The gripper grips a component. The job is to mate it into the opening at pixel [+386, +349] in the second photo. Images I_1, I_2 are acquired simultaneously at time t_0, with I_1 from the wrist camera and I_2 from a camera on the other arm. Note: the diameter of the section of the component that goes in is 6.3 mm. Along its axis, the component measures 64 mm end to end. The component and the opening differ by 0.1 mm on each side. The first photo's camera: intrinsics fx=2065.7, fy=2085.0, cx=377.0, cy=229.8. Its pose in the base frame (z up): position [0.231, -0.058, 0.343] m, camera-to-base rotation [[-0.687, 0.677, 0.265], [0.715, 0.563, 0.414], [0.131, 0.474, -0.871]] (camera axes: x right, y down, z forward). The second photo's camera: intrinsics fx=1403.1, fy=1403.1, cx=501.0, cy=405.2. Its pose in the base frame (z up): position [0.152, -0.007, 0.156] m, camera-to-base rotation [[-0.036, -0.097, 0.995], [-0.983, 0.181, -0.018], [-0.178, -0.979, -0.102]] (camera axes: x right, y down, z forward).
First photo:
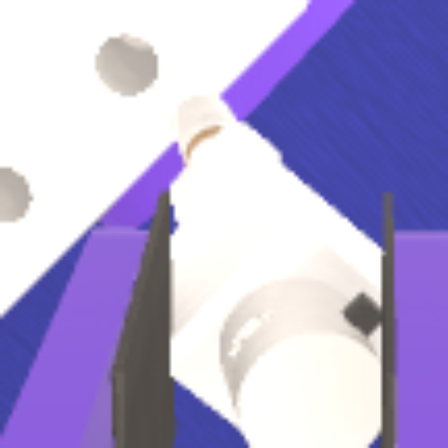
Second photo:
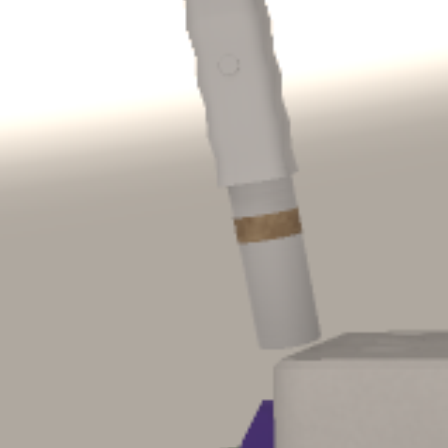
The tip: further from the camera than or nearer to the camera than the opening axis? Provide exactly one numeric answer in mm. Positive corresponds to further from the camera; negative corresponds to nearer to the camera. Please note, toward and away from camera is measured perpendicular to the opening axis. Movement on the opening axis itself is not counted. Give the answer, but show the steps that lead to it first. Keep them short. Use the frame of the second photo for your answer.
The second photo: tip at (290, 342), opening at (386, 349)
The first photo: tip at (202, 122), opening at (126, 65)
Let g be the gap along the axis, d the offset away from the second photo's camera, and s the offset to the right in the second photo
s ≈ -9.5 mm
In the second photo it looks 0.7 mm out along the axis: 1.0 g + 0.05 d = 0.7
In the first photo it looks 2.7 mm out along the axis: 0.32 g + 0.91 d - 0.28 s = 2.7
Solving: g = 0.7 mm, d = -0.2 mm
Answer: -0.2
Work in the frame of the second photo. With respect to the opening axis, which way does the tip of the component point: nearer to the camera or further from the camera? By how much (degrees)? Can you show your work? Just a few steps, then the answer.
If it were straight, the component would be seen about 88° from end-on
It's seen about 80° from end-on
Its tail end leans 88 - 80 = 8° nearer to the camera, so its tip points further from the camera
Answer: Further, 8 degrees
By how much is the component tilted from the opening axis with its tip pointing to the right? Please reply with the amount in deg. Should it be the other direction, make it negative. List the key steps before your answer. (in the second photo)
Tip at (290, 342)
30 mm back along its center line: (231, 34)
If it were straight, that would be at (284, 35)
The difference has a component of 50.1 px to the left
At about 10.55 px/mm, that's 50.1 / 10.55 = 4.7 mm
Its tail end leans asin(4.7 / 30) = 9° that way, so its tip points to the right
Answer: 9
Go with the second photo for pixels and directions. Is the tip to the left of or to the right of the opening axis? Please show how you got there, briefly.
Tip at (290, 342), opening at (386, 349)
Gap along the axis ≈ 0.8 mm
Pushed straight in, it lands at (290, 350)
Its miss has a component of 96.1 px to the left
Scale that way ≈ 10.06 px/mm
Offset = 96.1 / 10.06 = 9.6 mm
Answer: Left
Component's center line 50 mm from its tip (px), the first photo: (282, 323)
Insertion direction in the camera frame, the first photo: [0.00, -0.37, 0.93]
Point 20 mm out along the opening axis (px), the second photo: (383, 147)
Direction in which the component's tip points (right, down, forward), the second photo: [0.15, 0.96, 0.23]
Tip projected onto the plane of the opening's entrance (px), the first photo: (203, 119)
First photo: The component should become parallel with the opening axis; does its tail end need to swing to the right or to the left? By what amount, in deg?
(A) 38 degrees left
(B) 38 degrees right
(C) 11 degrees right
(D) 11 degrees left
D
